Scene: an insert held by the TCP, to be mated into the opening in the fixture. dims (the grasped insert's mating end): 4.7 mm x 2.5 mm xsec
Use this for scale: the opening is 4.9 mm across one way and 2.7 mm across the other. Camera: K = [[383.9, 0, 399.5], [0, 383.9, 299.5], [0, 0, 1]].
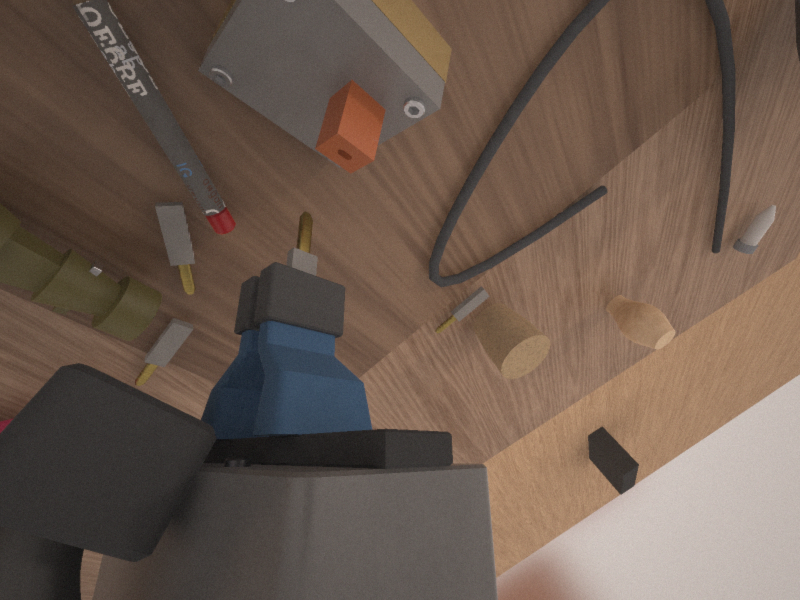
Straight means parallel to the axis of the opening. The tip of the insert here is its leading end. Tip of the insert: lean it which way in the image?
Right

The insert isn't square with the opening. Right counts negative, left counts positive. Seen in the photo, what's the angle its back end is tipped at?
-8°

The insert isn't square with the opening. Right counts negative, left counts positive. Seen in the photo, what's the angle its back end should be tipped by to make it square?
8°

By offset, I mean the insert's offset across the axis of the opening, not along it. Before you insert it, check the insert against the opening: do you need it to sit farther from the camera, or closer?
Closer

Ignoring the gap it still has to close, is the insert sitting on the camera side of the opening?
No

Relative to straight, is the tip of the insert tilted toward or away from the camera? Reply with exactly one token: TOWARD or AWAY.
AWAY

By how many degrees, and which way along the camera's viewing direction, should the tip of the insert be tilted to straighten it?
7° toward the camera

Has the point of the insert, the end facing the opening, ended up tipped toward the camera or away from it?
Away from it

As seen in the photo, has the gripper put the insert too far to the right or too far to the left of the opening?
It has put it too far to the left.
